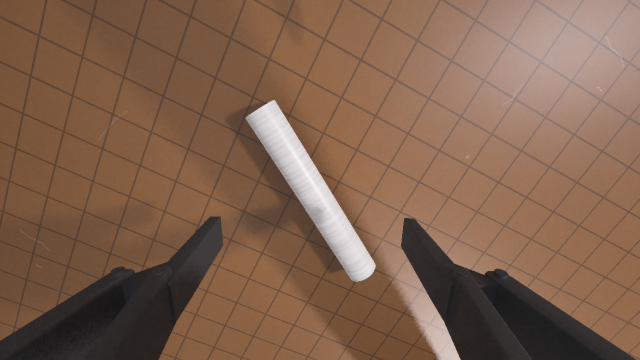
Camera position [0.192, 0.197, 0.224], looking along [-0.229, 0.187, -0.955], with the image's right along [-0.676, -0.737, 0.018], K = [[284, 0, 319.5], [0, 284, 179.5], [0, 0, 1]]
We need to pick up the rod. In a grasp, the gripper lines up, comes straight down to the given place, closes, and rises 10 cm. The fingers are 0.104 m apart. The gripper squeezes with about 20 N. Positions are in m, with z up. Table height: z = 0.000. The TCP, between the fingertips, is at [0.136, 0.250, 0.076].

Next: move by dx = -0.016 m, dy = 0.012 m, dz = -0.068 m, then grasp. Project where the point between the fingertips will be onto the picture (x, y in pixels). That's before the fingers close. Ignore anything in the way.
[316, 215]

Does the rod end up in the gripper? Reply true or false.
true

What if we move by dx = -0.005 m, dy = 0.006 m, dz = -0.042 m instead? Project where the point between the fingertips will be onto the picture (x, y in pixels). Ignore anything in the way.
[311, 214]

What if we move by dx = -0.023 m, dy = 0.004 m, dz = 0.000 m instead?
[334, 261]

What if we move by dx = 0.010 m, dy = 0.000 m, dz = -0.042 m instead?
[303, 194]

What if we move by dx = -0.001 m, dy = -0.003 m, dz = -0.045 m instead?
[317, 201]

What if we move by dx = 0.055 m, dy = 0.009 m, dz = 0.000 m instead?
[231, 174]

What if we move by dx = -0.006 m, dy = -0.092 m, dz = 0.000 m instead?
[450, 130]
